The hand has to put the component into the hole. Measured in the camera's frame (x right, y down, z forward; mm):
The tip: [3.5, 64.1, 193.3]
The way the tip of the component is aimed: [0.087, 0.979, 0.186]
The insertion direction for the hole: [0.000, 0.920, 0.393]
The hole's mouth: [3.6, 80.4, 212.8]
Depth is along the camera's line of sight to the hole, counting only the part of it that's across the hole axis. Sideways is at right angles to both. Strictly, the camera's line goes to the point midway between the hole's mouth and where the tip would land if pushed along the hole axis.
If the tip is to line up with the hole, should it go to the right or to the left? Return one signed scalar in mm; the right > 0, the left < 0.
-0.2

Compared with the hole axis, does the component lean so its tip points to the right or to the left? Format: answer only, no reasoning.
Right

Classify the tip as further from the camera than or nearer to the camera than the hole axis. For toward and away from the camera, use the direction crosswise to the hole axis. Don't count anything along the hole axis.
Nearer

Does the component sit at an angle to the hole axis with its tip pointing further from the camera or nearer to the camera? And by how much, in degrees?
Nearer, 12°
